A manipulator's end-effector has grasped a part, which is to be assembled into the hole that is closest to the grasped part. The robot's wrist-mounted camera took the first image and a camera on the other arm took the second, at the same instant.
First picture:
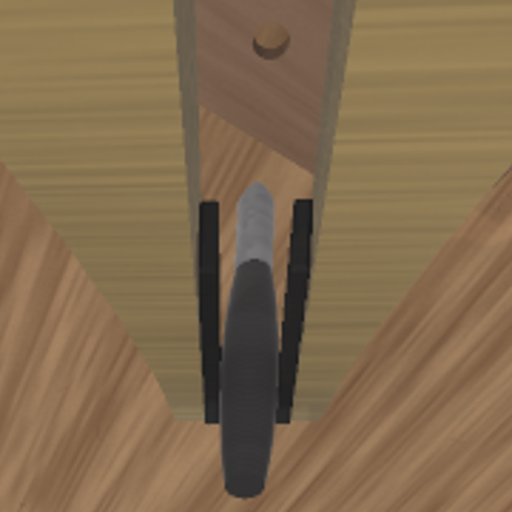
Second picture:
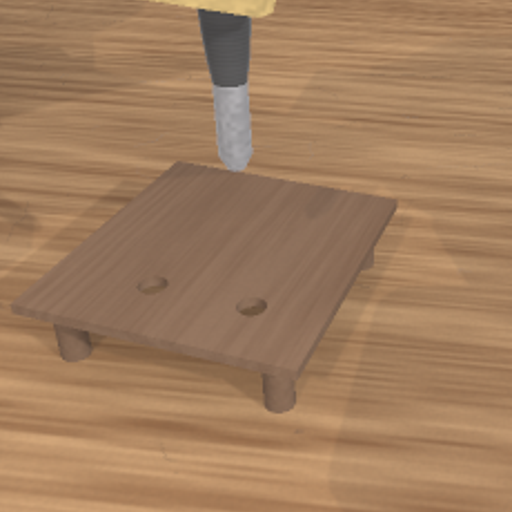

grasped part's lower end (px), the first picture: (256,190)
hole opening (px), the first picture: (271,41)
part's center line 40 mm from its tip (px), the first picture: (245,469)
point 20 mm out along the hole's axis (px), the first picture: (266,164)
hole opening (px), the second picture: (251,306)
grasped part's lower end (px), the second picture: (236,167)
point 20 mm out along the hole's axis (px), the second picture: (243,194)
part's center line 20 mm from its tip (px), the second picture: (225,25)
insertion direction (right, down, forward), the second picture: [-0.03, 0.85, 0.53]
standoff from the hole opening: 25 mm
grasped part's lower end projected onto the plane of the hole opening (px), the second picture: (247,311)
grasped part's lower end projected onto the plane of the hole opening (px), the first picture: (263,35)

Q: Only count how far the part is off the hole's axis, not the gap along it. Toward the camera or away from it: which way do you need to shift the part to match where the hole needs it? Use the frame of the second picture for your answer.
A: Away

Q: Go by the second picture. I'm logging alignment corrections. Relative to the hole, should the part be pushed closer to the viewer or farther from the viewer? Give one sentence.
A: It should be pushed farther from the viewer.

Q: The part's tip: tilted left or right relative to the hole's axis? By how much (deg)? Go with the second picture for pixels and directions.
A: 0°
